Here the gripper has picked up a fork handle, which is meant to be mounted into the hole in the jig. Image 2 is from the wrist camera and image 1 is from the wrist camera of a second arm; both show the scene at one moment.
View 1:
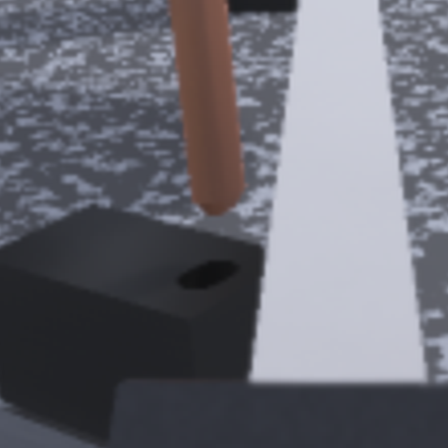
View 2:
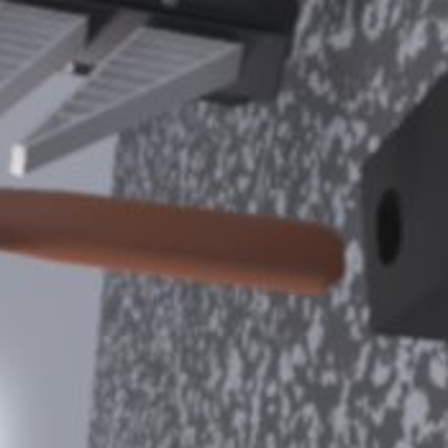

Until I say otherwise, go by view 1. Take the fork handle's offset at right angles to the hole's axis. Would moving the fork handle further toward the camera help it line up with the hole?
Yes
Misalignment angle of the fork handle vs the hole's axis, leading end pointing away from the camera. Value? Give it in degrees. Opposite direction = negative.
0
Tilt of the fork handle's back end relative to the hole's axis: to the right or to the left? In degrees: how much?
Left, 1°
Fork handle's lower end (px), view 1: (220, 209)
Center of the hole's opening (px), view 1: (208, 274)
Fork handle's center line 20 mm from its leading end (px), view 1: (211, 122)
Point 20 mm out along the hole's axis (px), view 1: (200, 187)
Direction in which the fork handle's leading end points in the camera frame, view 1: [0.08, 0.96, 0.28]
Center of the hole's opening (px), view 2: (388, 226)
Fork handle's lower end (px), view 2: (339, 260)
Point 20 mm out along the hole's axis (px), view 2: (278, 215)
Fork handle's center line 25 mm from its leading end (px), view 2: (199, 243)
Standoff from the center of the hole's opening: 10.8 mm
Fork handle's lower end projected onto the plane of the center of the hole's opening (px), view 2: (401, 267)
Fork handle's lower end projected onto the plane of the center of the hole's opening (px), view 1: (224, 254)
